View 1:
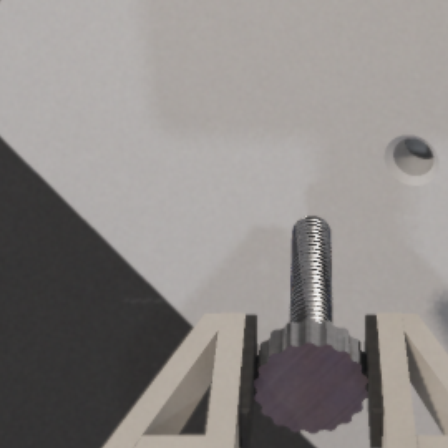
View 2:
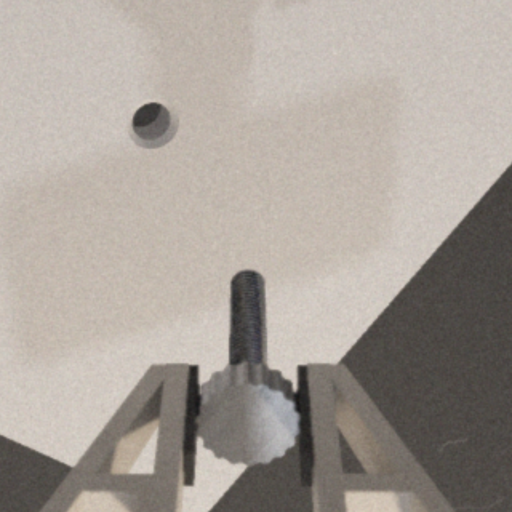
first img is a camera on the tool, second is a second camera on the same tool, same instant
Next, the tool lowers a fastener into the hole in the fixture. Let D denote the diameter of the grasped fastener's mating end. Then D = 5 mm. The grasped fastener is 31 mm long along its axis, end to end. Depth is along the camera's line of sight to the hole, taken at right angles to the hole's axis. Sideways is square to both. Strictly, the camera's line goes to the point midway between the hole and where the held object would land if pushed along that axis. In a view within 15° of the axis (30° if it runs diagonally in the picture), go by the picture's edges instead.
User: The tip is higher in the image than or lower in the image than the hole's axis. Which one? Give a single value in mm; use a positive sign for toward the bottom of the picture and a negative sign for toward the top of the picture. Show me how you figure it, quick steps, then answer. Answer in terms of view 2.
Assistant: Tip at (248, 283), hole at (153, 123)
Gap along the axis ≈ 38.3 mm
Pushed straight in, it lands at (168, 172)
Its miss has a component of 50.1 px toward the bottom of the picture
Scale that way ≈ 5.61 px/mm
Offset = 50.1 / 5.61 = 8.9 mm
Final answer: 8.9
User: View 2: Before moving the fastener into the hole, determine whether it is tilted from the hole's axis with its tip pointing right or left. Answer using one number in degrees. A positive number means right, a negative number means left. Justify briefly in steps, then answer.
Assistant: Tip at (248, 283)
30 mm back along its center line: (247, 418)
If it were straight, that would be at (336, 408)
The difference has a component of 85.2 px left
At about 8.23 px/mm, that's 85.2 / 8.23 = 10.4 mm
Its tail end leans asin(10.4 / 30) = 20° that way, so its tip points right
Final answer: 20
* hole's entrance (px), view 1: (411, 160)
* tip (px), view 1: (311, 231)
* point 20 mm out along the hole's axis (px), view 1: (371, 224)
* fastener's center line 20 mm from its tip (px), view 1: (311, 325)
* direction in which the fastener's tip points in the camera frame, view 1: [0.00, -0.51, 0.86]
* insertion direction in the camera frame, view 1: [0.34, -0.48, 0.81]
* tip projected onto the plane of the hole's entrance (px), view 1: (399, 105)
